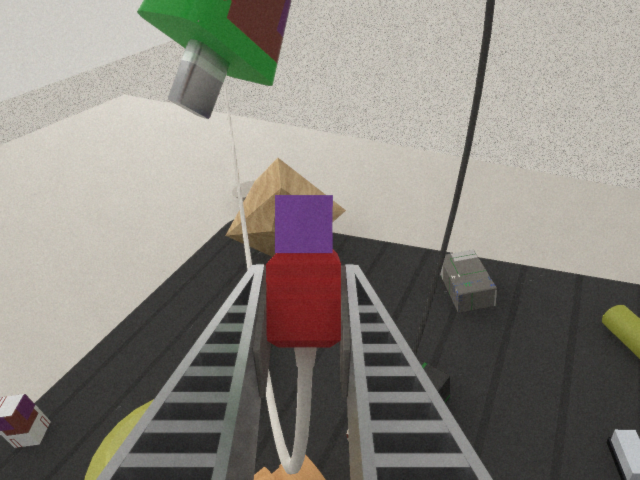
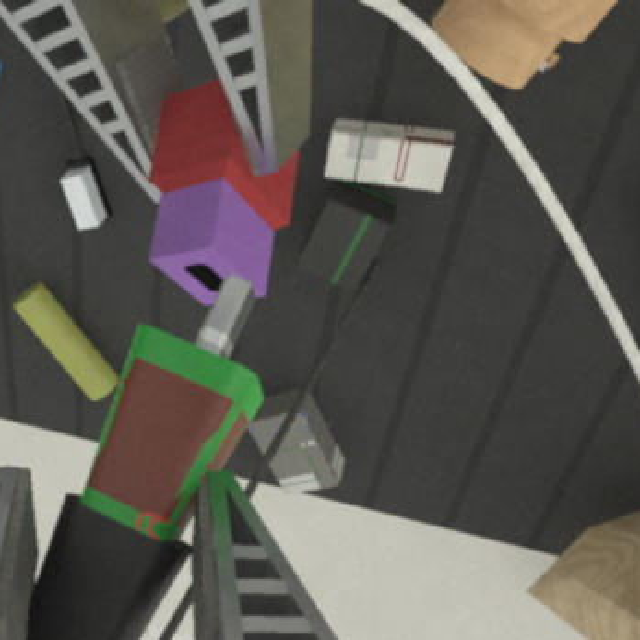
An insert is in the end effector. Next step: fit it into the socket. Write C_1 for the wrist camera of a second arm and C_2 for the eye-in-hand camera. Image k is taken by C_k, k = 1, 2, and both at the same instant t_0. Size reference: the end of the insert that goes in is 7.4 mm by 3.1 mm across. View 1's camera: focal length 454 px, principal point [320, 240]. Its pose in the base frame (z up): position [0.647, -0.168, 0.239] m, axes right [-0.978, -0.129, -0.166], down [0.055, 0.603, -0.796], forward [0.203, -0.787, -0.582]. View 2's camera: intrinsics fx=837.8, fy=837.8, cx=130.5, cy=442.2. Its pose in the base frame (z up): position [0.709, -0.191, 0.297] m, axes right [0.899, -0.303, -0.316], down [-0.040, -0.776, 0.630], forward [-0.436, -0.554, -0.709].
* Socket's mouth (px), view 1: [305, 195]
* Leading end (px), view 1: [188, 109]
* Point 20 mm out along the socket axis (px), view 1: [304, 91]
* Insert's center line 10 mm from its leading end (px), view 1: [211, 48]
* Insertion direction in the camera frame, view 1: [0.00, 1.00, 0.08]
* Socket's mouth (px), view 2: [208, 278]
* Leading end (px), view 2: [241, 286]
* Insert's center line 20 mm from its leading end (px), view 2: [165, 450]
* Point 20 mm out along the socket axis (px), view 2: [187, 409]
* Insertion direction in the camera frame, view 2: [0.17, -0.95, 0.27]
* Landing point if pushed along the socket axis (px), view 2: [256, 184]
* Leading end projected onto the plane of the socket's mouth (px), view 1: [190, 193]

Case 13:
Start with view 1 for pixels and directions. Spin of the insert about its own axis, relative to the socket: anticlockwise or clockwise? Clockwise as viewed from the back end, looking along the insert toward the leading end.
Clockwise

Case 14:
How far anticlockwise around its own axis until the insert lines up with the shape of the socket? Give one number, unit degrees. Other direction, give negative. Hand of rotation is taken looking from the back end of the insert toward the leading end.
29.0

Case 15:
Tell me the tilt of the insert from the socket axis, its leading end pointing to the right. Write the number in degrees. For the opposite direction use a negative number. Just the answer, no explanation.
-21.3

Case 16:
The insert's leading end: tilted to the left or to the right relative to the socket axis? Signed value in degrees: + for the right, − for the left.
-21.3

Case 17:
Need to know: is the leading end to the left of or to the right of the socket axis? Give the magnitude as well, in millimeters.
Left, 19.8 mm

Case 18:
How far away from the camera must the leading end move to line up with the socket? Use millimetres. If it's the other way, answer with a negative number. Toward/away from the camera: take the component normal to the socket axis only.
14.9

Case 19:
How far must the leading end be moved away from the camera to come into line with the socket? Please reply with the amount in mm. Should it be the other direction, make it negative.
14.9

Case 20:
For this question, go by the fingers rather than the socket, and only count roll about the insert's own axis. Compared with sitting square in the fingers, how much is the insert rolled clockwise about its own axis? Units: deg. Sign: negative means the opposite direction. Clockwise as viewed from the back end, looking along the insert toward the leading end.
-11.8
